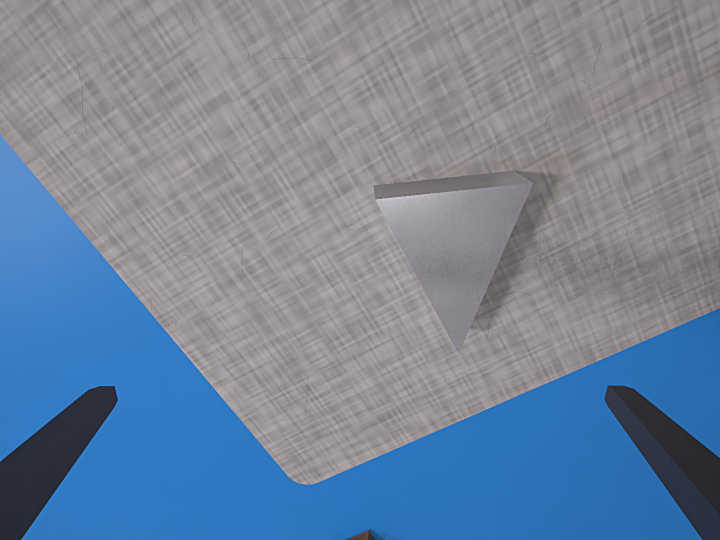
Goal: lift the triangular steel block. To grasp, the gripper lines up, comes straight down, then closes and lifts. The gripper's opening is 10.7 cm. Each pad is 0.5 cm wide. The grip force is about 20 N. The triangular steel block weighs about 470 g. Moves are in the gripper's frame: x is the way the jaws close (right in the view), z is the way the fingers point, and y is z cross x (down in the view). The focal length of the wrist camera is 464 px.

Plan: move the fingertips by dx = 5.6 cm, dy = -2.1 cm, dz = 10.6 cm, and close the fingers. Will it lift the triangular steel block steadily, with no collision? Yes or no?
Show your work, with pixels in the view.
Open fingertips: (366, 187) and (626, 187)
Their height above the table: 1.7 cm
Way in: clear.
The fingers overlap it by 0.8 cm from their tips.
They meet a corner or a slope.
That's too steep for friction to hold.
Answer: No
